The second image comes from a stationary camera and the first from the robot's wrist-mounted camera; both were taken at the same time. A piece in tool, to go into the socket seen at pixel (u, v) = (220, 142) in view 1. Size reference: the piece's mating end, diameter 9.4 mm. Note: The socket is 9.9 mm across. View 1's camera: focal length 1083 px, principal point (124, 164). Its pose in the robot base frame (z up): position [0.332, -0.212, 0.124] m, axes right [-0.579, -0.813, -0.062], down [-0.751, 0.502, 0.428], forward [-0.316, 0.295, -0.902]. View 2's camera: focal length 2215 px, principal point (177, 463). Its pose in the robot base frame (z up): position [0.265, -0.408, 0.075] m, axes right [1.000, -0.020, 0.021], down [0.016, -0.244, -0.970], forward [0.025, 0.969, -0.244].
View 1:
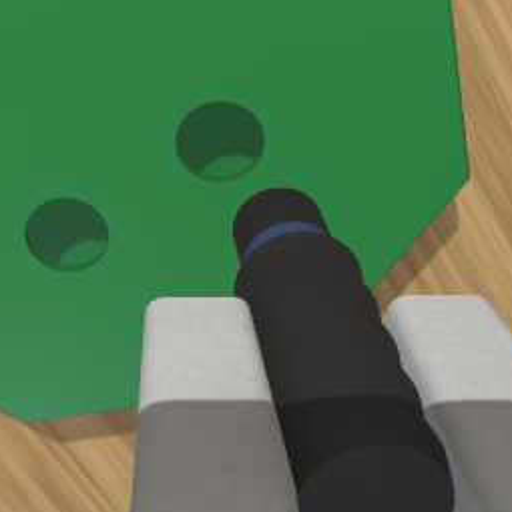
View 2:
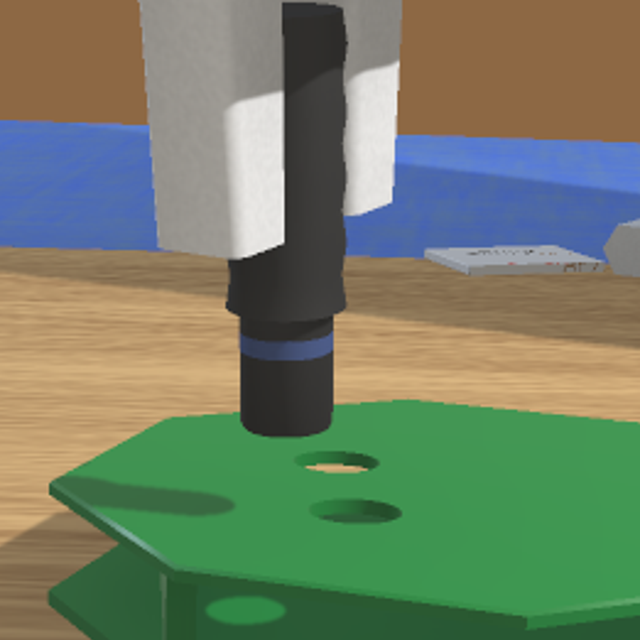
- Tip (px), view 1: (277, 226)
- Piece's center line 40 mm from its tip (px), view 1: (368, 491)
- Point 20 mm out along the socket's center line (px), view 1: (223, 230)
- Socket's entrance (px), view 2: (354, 511)
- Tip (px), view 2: (286, 424)
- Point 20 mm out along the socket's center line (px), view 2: (362, 321)
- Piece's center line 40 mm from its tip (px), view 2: (284, 28)
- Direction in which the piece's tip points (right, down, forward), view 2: [0.02, 0.94, 0.33]
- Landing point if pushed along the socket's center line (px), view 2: (283, 515)
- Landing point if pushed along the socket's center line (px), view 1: (271, 184)
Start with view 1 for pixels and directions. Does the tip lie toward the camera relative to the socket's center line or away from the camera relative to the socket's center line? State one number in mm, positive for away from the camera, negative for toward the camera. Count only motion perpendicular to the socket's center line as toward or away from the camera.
5.8
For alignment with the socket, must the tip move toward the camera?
Yes
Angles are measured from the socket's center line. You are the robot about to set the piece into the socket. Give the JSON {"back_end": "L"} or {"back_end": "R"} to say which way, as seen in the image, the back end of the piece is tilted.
{"back_end": "R"}
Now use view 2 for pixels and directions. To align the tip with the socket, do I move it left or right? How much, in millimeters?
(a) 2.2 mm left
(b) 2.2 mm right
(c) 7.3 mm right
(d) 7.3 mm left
c
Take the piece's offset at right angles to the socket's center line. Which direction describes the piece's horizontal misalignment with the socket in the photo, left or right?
Left
